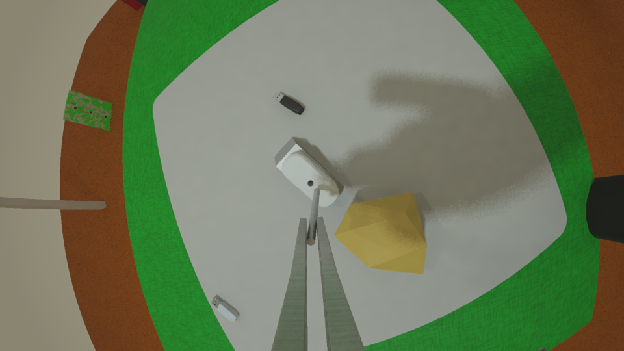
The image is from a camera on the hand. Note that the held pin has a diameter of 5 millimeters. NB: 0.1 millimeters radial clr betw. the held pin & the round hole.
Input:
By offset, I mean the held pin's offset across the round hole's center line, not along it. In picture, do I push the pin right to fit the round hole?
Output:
No

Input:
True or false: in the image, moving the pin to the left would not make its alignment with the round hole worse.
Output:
True

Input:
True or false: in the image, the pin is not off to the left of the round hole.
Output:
True

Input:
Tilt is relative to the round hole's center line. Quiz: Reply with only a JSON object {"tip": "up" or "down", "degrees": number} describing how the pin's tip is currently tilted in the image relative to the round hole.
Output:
{"tip": "up", "degrees": 9}

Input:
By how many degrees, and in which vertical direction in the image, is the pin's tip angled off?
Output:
9° up

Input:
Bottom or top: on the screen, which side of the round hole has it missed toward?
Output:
bottom

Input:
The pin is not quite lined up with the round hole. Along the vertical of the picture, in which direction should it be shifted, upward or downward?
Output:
Upward

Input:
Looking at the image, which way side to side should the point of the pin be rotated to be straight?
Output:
Left

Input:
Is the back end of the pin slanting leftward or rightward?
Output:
It slants leftward.
